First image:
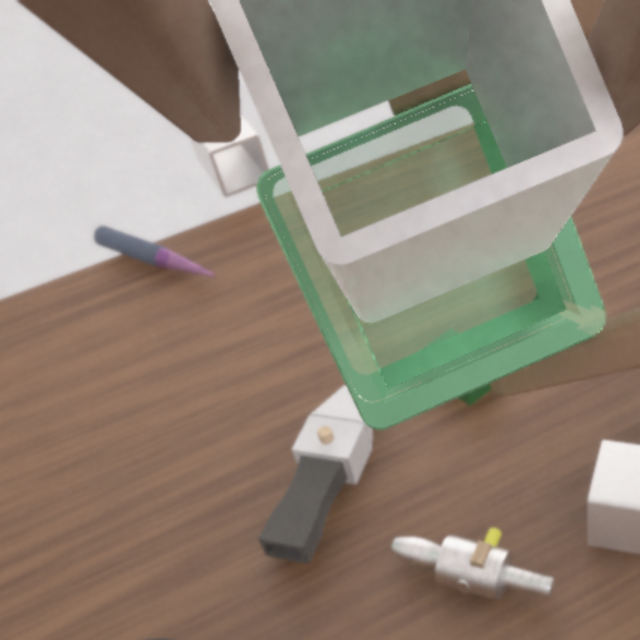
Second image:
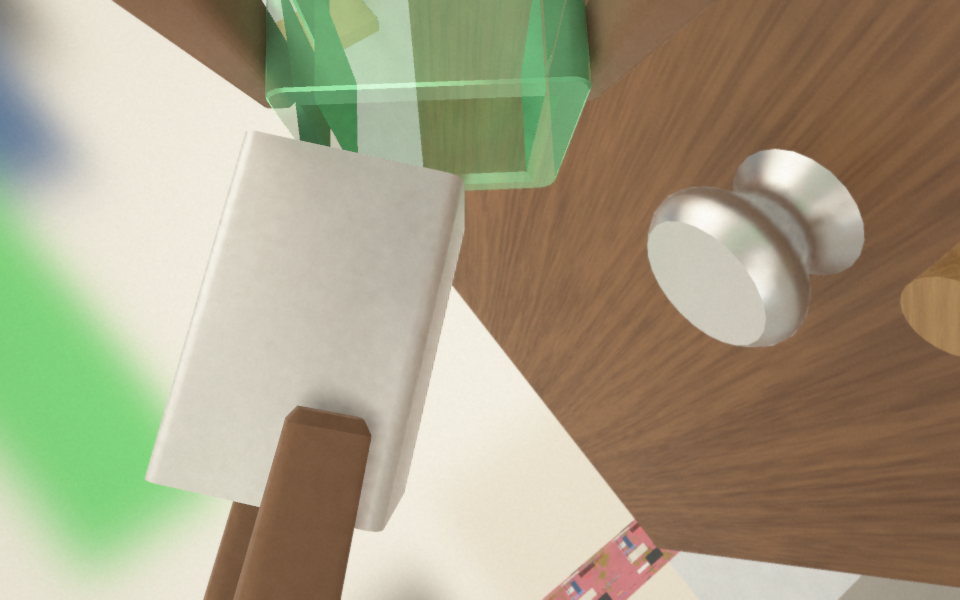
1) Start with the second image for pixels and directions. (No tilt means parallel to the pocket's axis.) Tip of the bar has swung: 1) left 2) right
2
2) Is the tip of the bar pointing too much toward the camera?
Yes
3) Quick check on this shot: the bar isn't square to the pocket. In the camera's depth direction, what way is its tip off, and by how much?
Toward the camera, 2°
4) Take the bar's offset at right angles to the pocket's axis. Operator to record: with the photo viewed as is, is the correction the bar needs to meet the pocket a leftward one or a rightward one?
Rightward
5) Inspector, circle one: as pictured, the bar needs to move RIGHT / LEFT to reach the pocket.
Right
